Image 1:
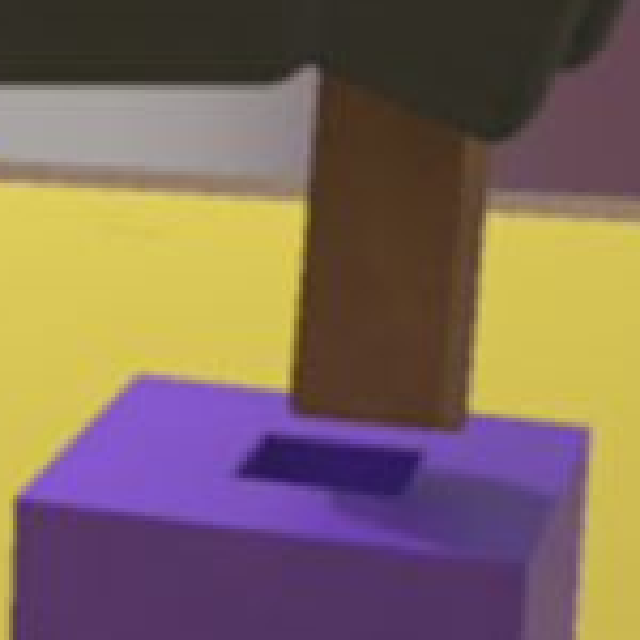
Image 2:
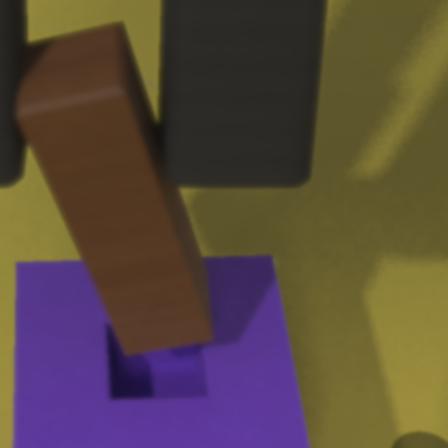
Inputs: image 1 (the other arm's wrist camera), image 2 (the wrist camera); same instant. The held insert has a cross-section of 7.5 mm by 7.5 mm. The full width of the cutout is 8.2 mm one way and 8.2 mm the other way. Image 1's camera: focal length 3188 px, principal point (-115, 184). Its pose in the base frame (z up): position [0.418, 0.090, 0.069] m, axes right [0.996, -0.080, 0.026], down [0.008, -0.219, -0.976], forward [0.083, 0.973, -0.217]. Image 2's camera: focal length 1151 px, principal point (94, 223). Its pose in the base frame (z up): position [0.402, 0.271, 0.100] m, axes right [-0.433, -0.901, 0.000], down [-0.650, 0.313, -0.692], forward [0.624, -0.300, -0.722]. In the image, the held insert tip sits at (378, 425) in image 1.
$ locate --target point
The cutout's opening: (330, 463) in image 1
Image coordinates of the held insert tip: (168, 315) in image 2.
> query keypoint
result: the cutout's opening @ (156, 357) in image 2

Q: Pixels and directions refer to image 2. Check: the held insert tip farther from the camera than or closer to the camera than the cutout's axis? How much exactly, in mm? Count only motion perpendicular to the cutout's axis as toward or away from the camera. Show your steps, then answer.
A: Image 2: tip at (168, 315), cutout at (156, 357)
Image 1: tip at (378, 425), cutout at (330, 463)
Let g be the gap along the axis, d the offset away from image 2's camera, and s the offset to the right in image 2
s ≈ 0.7 mm
In image 2 it looks 3.6 mm out along the axis: 0.61 g + 0.8 d = 3.6
In image 1 it looks 2.0 mm out along the axis: 0.96 g - 0.09 d - 0.28 s = 2.0
Solving: g = 2.5 mm, d = 2.6 mm
So: 2.6 mm farther
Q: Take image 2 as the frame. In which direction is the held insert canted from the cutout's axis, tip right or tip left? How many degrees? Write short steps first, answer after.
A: Tip at (168, 315)
20 mm back along its center line: (104, 154)
If it were straight, that would be at (180, 141)
The difference has a component of 74.7 px left
At about 13.7 px/mm, that's 74.7 / 13.7 = 5.5 mm
Its rear end leans asin(5.5 / 20) = 16° that way, so its tip points right
So: 16° right
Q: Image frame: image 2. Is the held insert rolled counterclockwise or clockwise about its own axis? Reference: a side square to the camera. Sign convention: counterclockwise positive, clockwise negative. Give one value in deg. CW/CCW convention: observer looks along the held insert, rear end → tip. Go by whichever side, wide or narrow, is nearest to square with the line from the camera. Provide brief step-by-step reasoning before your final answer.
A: Across its tip, its midline runs from (130, 322) to (206, 308)
Square to the camera, that would run from (131, 329) to (204, 301)
So it's rolled about 14° clockwise
So: -14
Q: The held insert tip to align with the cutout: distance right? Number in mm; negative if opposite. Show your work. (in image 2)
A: Tip at (168, 315), cutout at (156, 357)
Gap along the axis ≈ 2.6 mm
Pushed straight in, it lands at (166, 334)
Its miss has a component of 8.7 px right
Scale that way ≈ 11.6 px/mm
Offset = 8.7 / 11.6 = 0.8 mm
So: -0.8
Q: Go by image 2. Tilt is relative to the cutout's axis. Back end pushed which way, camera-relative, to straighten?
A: Away from the camera.
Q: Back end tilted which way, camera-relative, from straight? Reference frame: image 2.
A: Toward the camera.
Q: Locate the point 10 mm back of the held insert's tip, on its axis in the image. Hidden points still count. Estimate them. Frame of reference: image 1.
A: (396, 223)
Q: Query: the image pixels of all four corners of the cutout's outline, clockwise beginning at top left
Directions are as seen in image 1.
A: (267, 431), (425, 451), (397, 497), (231, 476)
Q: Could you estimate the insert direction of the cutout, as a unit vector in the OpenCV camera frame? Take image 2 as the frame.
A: [0.00, 0.69, 0.72]
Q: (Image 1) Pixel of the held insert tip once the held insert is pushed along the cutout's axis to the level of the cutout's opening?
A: (374, 475)
